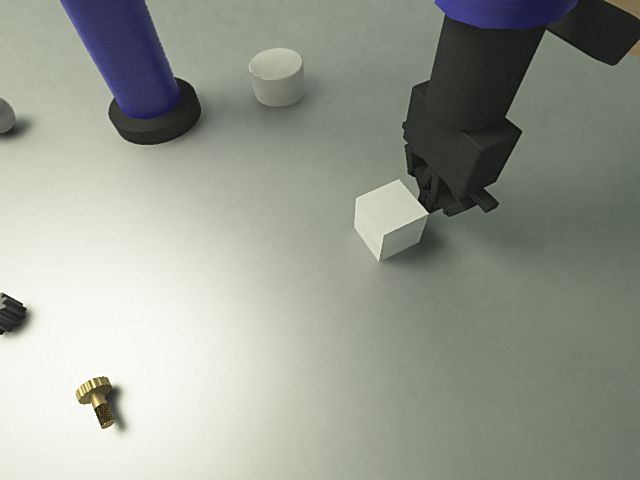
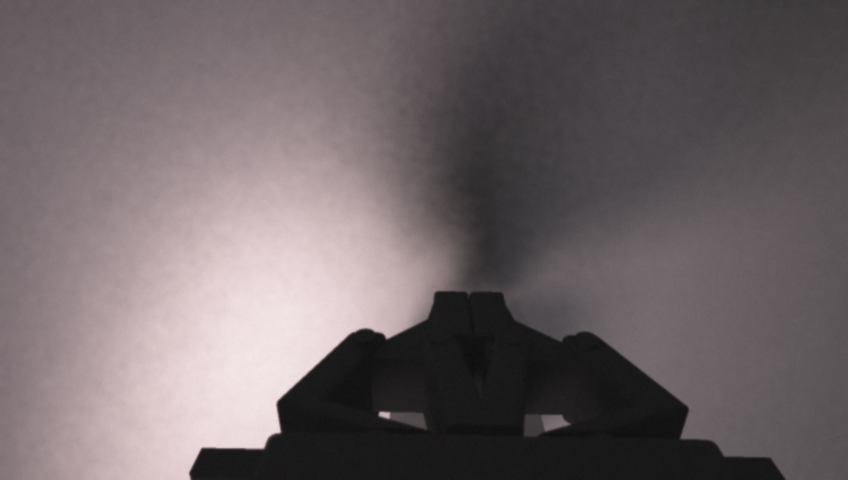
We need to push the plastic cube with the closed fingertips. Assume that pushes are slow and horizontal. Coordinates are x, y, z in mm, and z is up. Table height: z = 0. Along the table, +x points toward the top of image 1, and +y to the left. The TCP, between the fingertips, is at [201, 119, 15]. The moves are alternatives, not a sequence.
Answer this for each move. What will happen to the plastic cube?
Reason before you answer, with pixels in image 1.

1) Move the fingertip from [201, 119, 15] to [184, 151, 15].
Center of mass: [388, 220]
Path: [431, 203] to [393, 221]
The line of the push goes through the center of mass.
That leaves almost no lever to turn it.
Answer: It slides along with almost no turn.

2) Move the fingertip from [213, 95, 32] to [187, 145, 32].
Center of mass: [388, 220]
Path: [464, 176] to [404, 204]
The line of the push goes through the center of mass.
That leaves almost no lever to turn it.
Answer: It slides along with almost no turn.
